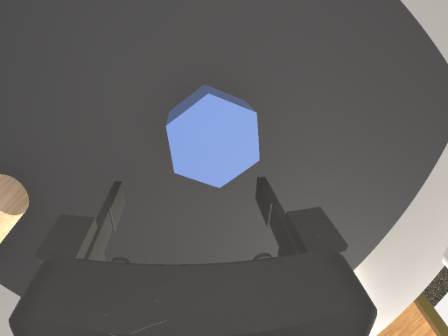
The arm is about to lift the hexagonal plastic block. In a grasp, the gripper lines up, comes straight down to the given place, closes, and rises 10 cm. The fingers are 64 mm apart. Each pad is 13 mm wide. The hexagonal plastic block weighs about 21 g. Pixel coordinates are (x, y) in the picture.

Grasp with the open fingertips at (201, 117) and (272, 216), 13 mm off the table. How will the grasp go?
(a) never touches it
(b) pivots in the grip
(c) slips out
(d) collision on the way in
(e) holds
d
